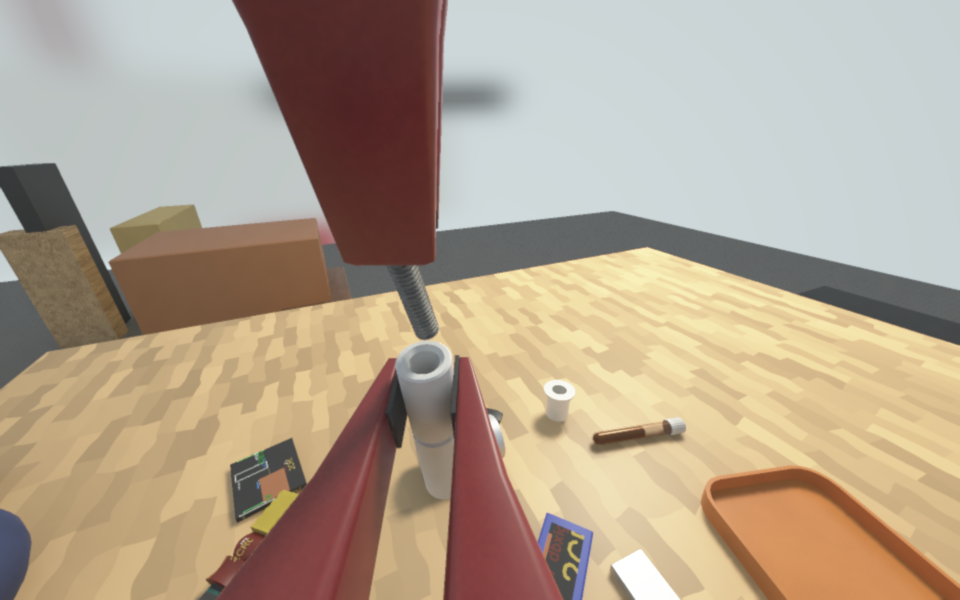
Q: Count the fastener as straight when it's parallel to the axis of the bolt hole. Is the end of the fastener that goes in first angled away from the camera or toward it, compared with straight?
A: away
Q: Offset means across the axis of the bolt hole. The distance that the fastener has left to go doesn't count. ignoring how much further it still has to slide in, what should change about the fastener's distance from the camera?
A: make it closer
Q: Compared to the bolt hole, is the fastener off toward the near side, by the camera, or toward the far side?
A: Toward the far side, 5 mm.
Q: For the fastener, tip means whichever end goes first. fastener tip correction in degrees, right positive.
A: -8
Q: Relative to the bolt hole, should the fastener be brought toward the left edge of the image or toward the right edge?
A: It should be brought toward the left edge.
